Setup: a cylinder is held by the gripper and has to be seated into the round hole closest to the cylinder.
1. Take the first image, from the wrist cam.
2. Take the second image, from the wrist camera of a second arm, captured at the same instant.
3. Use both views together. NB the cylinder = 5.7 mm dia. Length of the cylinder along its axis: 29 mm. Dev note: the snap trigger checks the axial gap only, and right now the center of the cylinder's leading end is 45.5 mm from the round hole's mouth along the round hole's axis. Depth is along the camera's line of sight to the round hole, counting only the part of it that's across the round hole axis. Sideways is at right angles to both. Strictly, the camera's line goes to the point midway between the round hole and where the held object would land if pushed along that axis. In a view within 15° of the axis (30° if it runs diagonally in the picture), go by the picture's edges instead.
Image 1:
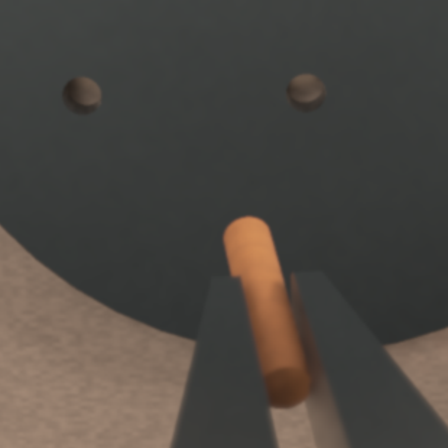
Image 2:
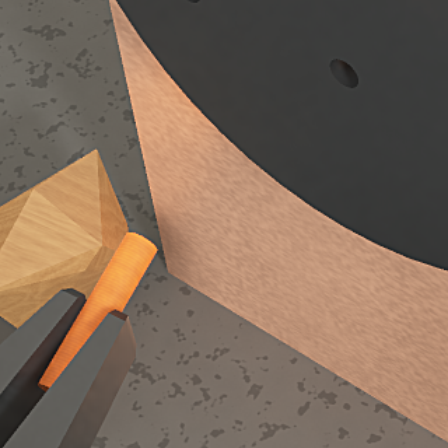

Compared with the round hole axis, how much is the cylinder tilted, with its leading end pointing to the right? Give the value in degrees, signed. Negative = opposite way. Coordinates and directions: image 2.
-12
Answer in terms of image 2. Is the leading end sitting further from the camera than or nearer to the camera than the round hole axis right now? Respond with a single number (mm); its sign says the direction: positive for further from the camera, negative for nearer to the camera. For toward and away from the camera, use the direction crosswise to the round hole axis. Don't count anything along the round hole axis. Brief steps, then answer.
Image 2: leading end at (141, 242), round hole at (344, 73)
Image 1: leading end at (246, 237), round hole at (305, 93)
Let g be the gap along the axis, d the offset away from image 2's camera, and s the offset to the right in image 2
s ≈ -5.5 mm
In image 2 it looks 42.7 mm out along the axis: 0.84 g + 0.55 d + 0.01 s = 42.7
In image 1 it looks 16.5 mm out along the axis: 0.29 g + 0.78 d + 0.56 s = 16.5
Solving: g = 45.6 mm, d = 8.2 mm
Answer: 8.2
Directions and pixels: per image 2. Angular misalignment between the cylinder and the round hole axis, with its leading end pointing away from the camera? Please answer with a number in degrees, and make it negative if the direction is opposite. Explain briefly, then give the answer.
If it were straight, the cylinder would be seen about 68° from end-on
It's seen about 73° from end-on
Its rear end leans 73 - 68 = 5° further from the camera, so its leading end points nearer to the camera
Answer: -5
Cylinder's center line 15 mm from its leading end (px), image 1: (265, 308)
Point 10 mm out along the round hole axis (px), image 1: (308, 113)
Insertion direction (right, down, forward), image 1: [0.02, -0.39, 0.92]
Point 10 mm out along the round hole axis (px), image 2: (310, 110)
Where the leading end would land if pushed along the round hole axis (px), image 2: (303, 70)
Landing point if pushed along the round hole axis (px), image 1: (248, 123)
